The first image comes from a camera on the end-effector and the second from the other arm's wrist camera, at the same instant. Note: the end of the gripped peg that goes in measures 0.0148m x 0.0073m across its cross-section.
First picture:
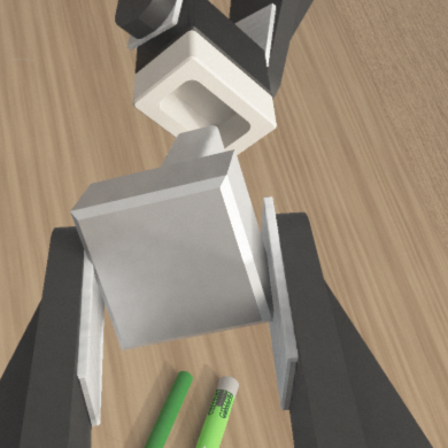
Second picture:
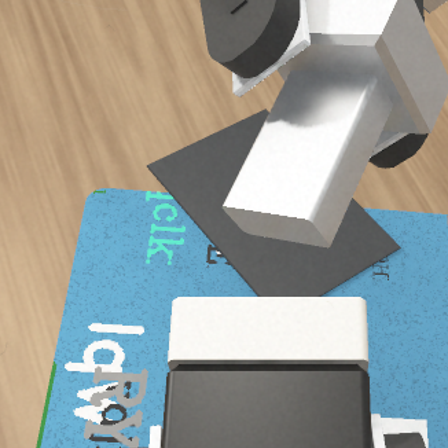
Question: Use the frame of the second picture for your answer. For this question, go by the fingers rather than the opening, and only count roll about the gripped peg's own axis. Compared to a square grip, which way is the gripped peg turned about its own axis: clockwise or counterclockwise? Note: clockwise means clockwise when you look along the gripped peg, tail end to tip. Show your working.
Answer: Across its tip, its midline runs from (232, 219) to (321, 234)
Square in the fingers, that would run from (240, 227) to (313, 226)
So it's rolled about 15° counterclockwise
=> counterclockwise
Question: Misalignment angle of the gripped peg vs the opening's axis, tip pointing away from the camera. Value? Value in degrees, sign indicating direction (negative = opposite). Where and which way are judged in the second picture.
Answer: +10
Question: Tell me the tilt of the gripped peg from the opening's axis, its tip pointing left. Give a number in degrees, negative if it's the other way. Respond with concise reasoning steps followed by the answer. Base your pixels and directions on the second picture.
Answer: Tip at (275, 226)
30 mm back along its center line: (358, 51)
If it were straight, that would be at (278, 57)
The difference has a component of 78.6 px right
At about 6.8 px/mm, that's 78.6 / 6.8 = 11.6 mm
Its tail end leans asin(11.6 / 30) = 23° that way, so its tip points left
=> +23
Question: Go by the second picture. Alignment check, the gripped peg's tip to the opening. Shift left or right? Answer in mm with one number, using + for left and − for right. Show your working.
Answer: Tip at (275, 226), opening at (271, 324)
Gap along the axis ≈ 14.4 mm
Pushed straight in, it lands at (273, 323)
Its miss has a component of 2.4 px right
Scale that way ≈ 7.94 px/mm
Offset = 2.4 / 7.94 = 0.3 mm
=> +0.3
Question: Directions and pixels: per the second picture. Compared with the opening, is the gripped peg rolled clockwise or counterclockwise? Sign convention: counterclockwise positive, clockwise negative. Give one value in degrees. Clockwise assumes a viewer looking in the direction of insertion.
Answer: -25
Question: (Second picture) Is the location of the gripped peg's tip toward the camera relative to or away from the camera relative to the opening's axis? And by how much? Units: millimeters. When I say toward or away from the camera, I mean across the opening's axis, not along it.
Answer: toward, 0.4 mm
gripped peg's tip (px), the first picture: (208, 169)
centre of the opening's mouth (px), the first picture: (205, 116)
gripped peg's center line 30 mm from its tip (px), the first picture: (176, 255)
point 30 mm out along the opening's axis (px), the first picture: (211, 243)
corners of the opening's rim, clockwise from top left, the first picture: (154, 105), (192, 76), (255, 127), (218, 153)
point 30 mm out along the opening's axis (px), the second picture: (274, 135)
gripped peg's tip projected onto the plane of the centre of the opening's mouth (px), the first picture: (206, 114)
